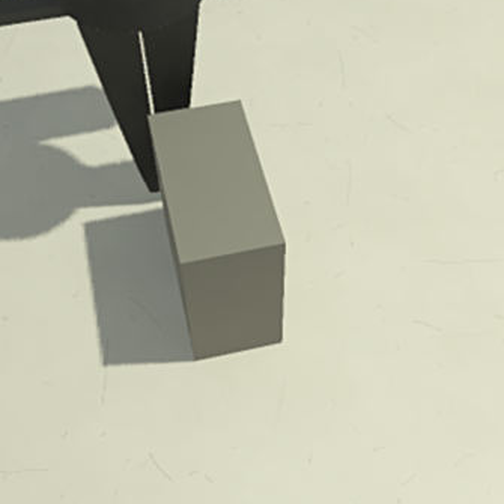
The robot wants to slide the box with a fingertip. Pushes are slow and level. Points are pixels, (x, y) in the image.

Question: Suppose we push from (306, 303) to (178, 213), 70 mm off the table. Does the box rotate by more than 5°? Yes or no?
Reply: Yes
